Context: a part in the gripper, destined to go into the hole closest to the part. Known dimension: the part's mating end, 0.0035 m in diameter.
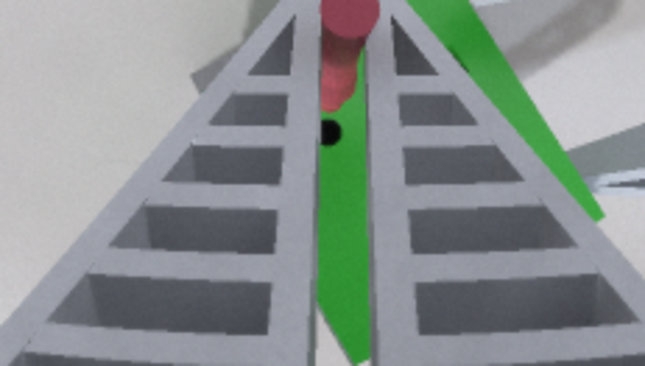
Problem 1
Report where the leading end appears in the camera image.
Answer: (329, 100)
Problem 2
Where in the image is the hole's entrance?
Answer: (328, 132)
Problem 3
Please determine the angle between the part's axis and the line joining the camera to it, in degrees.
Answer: 12°
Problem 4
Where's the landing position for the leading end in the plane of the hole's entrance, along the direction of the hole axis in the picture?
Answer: (330, 116)
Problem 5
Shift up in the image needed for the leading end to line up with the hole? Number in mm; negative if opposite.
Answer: -2.4
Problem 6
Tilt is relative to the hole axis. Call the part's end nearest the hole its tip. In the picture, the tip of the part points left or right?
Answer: left
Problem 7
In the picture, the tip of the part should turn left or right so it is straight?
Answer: right
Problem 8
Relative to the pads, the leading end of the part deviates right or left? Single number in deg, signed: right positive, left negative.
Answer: -3
